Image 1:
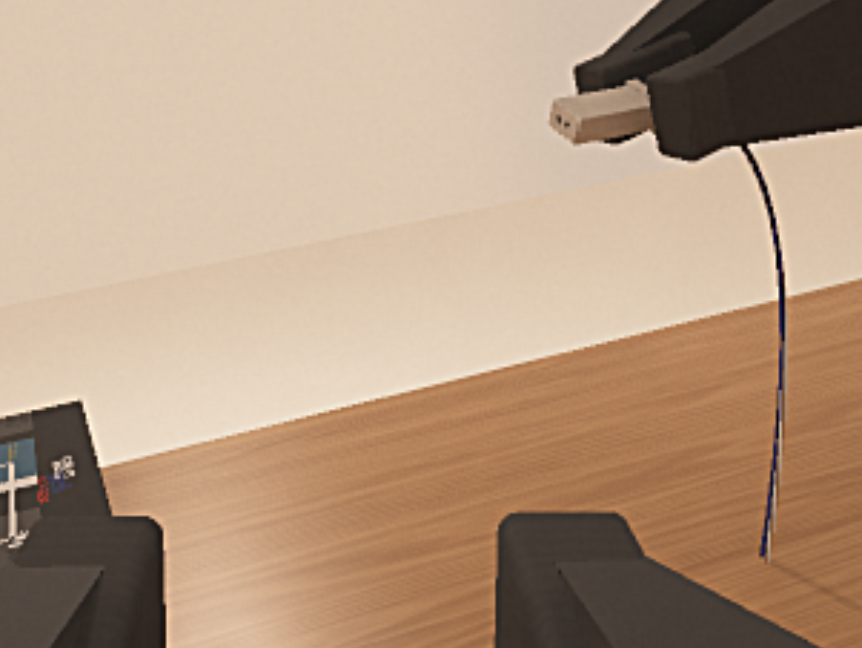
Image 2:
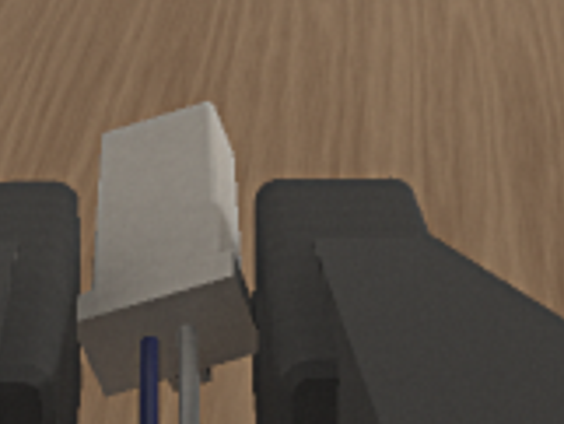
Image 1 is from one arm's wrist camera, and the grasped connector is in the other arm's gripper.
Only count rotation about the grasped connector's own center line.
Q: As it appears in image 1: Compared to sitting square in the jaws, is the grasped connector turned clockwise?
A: yes
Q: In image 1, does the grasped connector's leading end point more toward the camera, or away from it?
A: toward
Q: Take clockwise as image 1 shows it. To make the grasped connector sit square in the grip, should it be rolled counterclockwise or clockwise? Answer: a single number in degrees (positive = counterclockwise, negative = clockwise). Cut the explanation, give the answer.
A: +19
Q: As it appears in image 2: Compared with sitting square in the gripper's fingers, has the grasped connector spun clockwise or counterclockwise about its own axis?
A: counterclockwise
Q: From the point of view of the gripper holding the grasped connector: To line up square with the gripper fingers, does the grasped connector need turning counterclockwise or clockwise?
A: clockwise
